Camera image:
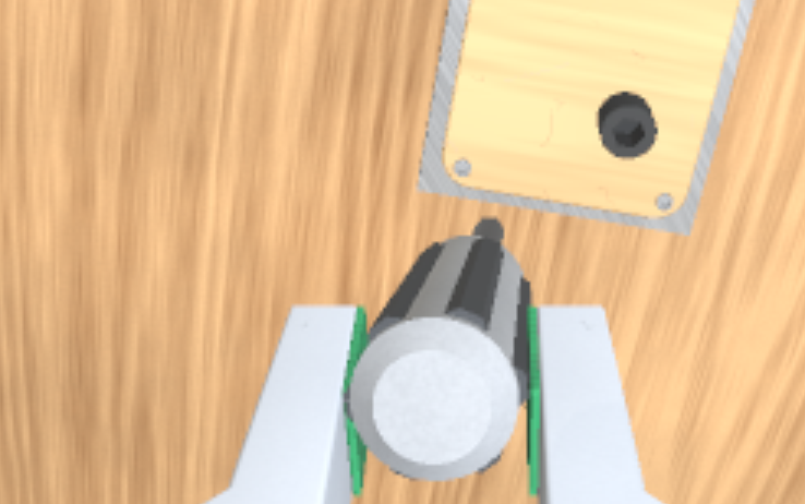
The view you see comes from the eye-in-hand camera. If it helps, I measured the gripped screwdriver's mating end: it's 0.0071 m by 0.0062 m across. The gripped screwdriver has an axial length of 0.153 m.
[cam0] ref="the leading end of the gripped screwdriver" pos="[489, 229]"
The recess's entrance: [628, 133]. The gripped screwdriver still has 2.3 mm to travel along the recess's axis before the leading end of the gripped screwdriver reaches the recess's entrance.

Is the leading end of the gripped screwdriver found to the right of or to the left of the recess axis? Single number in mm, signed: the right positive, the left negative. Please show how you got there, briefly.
Tip at [489, 229], recess at [628, 133]
Gap along the axis ≈ 2.3 mm
Pushed straight in, it lands at [489, 225]
Its miss has a component of 150.8 px to the left
Scale that way ≈ 4.26 px/mm
Offset = 150.8 / 4.26 = 35.4 mm
=> -35.4
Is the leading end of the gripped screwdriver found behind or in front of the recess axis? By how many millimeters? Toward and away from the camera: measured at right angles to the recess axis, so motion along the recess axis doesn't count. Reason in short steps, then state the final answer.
Tip at [489, 229], recess at [628, 133]
Gap along the axis ≈ 2.3 mm
Pushed straight in, it lands at [489, 225]
Its miss has a component of 72.8 px away from the viewer
Scale that way ≈ 3.88 px/mm
Offset = 72.8 / 3.88 = 18.8 mm
=> 18.8 mm behind
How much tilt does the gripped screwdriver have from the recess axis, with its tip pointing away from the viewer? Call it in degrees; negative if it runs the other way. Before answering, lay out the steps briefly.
Tip at [489, 229]
50 mm back along its center line: [479, 262]
If it were straight, that would be at [490, 342]
The difference has a component of 73.4 px toward the viewer
At about 4.4 px/mm, that's 73.4 / 4.4 = 16.7 mm
Its back end leans asin(16.7 / 50) = 20° that way, so its tip points away from the viewer
=> 20
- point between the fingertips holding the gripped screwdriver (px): [447, 358]
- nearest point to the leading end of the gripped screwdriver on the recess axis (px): [630, 136]
